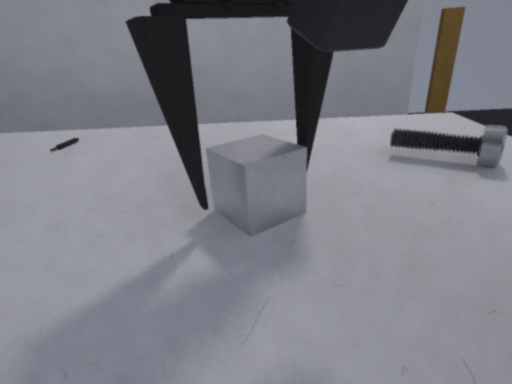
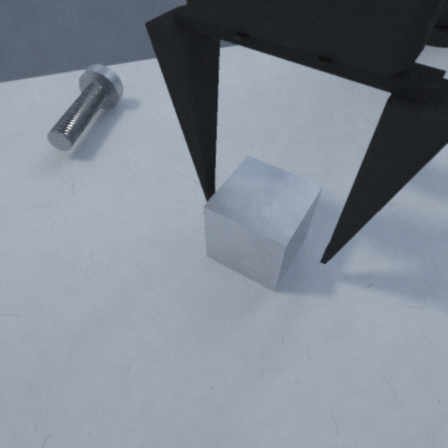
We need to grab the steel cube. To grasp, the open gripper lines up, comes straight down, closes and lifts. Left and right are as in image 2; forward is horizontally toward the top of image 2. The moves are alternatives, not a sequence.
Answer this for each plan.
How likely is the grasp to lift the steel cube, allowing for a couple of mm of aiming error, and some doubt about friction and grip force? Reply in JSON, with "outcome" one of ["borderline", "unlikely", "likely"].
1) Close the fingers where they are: {"outcome": "likely"}
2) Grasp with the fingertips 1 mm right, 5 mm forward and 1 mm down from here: {"outcome": "likely"}
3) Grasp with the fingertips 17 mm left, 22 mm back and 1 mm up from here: {"outcome": "borderline"}
